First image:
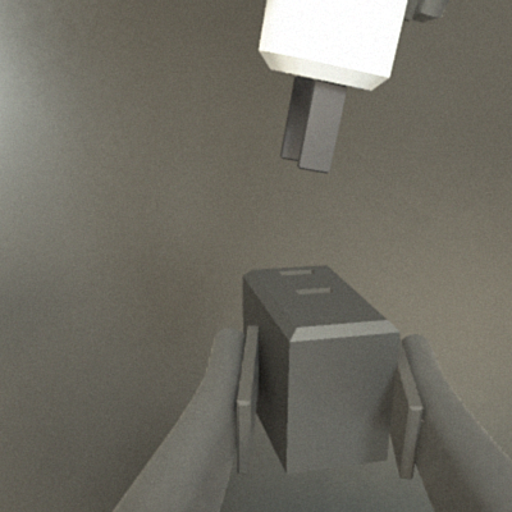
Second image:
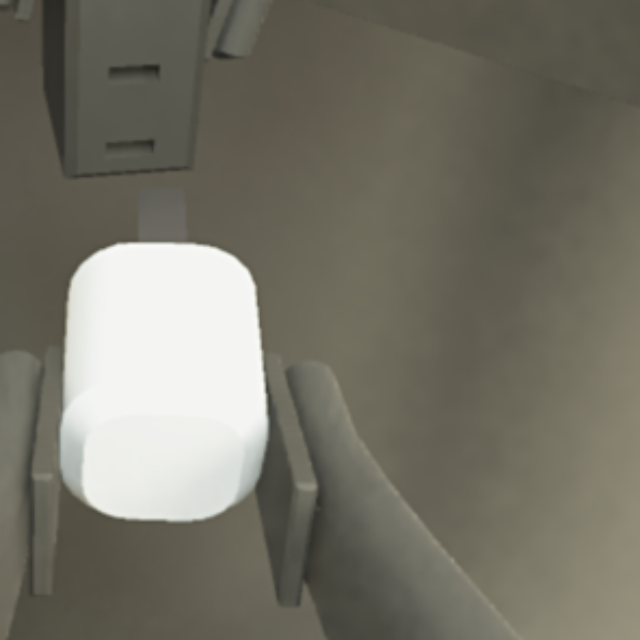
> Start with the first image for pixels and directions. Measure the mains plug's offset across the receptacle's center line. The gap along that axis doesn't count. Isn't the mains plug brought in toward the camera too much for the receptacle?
No
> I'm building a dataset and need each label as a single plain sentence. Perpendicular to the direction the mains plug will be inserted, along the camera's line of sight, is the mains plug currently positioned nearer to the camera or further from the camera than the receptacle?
It is positioned further from the camera.
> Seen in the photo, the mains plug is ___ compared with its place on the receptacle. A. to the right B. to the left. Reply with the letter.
B
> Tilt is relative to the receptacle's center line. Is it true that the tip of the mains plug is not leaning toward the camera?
No
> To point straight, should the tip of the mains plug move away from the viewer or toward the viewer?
away
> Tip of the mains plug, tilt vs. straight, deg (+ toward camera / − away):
3.1°
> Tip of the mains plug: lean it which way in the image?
Right
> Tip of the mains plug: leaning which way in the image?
Left
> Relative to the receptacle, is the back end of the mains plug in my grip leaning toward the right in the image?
Yes
